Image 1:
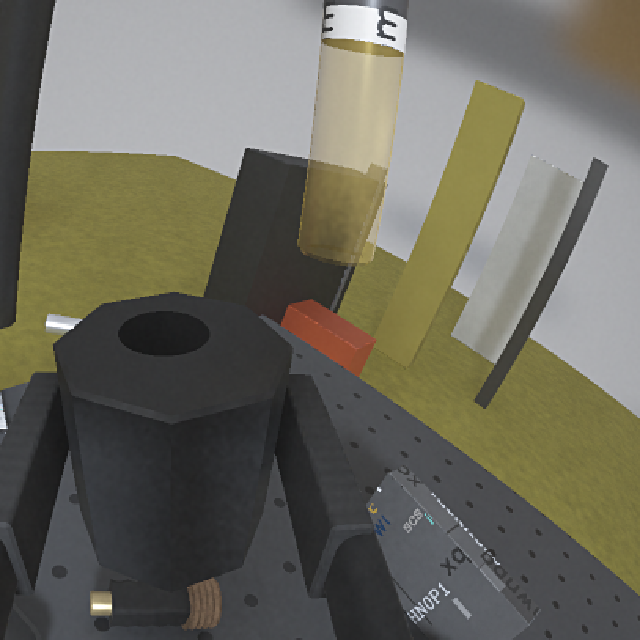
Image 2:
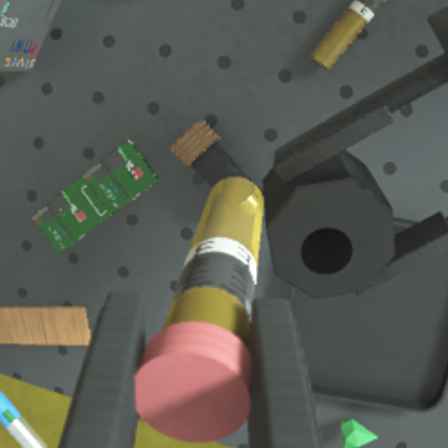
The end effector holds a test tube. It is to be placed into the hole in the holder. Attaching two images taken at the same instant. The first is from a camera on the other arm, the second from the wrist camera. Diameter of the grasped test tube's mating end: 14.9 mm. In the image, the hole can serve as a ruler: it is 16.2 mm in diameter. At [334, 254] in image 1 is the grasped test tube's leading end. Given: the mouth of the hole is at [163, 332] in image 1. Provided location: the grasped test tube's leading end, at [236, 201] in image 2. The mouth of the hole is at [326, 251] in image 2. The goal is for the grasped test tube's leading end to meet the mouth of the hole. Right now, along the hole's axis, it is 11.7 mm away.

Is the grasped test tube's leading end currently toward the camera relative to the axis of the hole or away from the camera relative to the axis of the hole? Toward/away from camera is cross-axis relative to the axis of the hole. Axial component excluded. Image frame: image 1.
Away

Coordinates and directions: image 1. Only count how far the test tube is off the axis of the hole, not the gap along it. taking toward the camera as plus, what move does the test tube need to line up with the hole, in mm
+17 mm

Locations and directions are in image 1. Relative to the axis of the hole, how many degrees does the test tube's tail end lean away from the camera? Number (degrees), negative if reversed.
3

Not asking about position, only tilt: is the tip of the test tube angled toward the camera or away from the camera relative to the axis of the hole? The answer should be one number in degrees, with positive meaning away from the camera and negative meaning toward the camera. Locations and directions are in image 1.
-3

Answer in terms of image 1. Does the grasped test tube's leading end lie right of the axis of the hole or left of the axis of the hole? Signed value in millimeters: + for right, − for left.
30

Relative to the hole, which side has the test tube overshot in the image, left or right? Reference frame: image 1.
Right

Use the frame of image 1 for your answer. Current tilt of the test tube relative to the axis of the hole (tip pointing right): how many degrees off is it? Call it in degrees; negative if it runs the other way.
-1

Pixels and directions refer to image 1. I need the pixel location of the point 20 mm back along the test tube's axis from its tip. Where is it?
[350, 153]

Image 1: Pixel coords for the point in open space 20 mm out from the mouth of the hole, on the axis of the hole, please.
[164, 222]

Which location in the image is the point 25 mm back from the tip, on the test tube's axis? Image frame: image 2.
[227, 239]

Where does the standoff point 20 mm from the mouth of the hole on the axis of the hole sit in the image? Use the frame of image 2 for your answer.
[335, 283]

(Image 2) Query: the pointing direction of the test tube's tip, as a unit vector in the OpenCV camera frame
[0.13, -0.53, 0.84]

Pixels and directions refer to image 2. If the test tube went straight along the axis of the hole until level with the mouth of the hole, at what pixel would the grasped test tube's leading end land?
[237, 187]

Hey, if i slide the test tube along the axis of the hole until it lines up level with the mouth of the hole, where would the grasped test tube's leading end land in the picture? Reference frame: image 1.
[325, 308]
